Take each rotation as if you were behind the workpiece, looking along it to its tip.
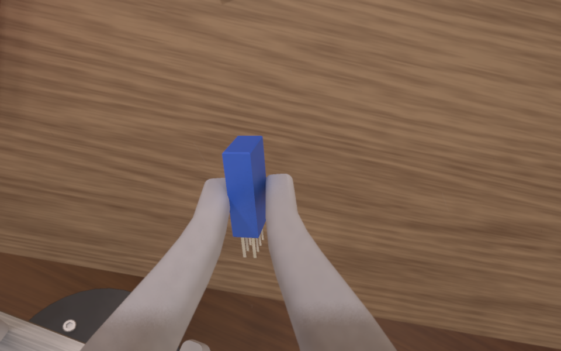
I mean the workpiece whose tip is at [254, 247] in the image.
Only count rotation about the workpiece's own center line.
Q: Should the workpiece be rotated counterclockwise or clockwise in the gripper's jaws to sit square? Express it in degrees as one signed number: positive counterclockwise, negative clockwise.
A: +13
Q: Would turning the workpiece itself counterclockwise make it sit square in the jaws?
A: yes
